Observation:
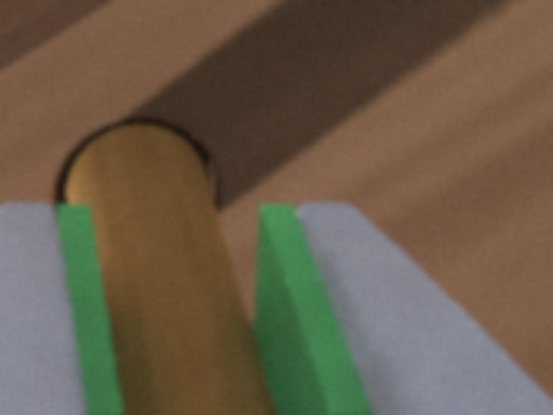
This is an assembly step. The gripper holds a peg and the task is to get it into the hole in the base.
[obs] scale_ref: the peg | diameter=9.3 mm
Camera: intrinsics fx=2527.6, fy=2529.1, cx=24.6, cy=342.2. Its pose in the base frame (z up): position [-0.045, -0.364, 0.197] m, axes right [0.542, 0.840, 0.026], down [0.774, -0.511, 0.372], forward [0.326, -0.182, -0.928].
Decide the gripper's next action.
It's lined up and straight, so push it straight in.
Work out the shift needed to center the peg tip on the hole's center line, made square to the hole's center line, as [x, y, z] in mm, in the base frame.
[0.4, -0.3, 0.0]
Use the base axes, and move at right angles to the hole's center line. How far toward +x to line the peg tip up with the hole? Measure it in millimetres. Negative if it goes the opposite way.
0.4
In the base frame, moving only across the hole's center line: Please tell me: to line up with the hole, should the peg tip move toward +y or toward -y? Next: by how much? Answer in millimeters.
0.3 mm -y
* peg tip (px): (137, 192)
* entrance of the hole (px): (137, 198)
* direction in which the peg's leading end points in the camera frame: [-0.03, -0.37, 0.93]
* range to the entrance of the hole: 16.8 cm
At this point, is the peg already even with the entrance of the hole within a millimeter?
yes
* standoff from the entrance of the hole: 0.2 mm
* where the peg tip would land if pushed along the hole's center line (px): (137, 191)
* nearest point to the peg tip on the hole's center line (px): (138, 199)
